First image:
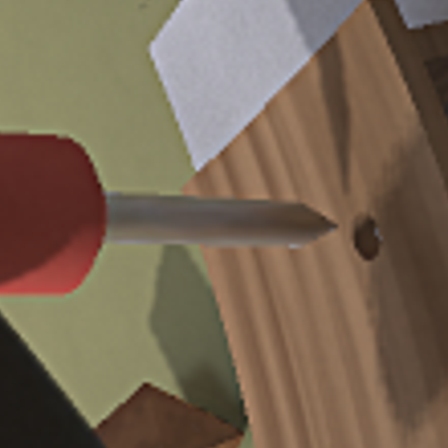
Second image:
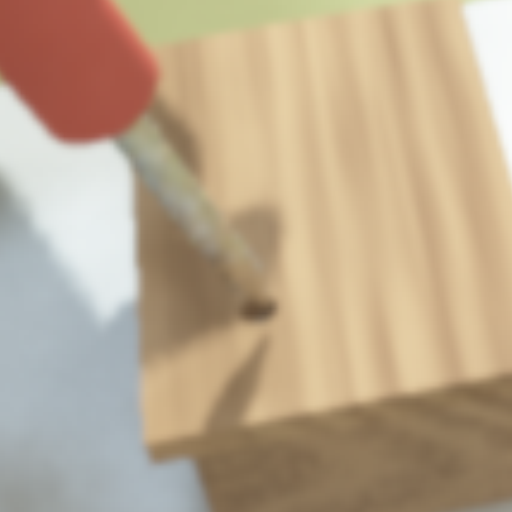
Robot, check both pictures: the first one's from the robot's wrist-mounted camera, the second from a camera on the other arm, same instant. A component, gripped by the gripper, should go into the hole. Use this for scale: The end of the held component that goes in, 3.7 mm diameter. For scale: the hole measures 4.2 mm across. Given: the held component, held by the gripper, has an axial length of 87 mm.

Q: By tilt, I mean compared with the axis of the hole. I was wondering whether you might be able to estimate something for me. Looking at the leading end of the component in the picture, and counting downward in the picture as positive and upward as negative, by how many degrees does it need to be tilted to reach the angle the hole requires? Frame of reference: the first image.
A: -10°
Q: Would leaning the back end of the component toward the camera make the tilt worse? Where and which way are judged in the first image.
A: Yes
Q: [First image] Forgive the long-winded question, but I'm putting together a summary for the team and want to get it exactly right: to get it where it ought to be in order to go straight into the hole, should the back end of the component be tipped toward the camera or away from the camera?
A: Away
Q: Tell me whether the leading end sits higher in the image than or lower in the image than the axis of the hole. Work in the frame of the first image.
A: Higher
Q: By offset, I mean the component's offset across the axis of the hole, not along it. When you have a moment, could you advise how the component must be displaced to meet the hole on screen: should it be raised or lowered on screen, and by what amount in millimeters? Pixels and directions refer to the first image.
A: Lowered, 2 mm
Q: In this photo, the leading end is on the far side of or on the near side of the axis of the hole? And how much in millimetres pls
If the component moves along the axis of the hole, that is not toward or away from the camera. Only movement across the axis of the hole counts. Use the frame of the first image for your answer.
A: 2 mm to the far side
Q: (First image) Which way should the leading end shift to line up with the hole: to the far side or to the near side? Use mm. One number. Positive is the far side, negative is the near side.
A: -2
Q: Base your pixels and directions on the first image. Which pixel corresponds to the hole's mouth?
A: [365, 236]
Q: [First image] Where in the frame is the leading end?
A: [335, 226]
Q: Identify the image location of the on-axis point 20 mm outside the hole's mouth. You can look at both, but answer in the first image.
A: [191, 287]
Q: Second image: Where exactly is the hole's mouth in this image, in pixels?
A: [258, 309]
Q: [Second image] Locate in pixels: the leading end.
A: [268, 304]
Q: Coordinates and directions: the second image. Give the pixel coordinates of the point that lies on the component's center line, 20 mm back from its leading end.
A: [174, 186]
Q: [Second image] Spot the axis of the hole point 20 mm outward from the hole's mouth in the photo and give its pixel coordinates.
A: [216, 157]
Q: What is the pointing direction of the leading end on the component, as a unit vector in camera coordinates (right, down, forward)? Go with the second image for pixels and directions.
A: [0.30, 0.49, 0.82]
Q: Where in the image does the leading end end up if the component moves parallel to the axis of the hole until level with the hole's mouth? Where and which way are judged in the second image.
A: [272, 318]
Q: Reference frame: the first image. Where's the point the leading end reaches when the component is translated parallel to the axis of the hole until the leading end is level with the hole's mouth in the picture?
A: [351, 221]
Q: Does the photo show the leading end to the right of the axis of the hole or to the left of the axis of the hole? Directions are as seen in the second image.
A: Right
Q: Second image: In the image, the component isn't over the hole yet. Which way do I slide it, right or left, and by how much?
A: Left, 1 mm
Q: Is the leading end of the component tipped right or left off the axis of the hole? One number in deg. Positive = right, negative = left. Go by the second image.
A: +16
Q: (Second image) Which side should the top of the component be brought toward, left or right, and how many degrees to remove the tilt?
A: Right, 16°
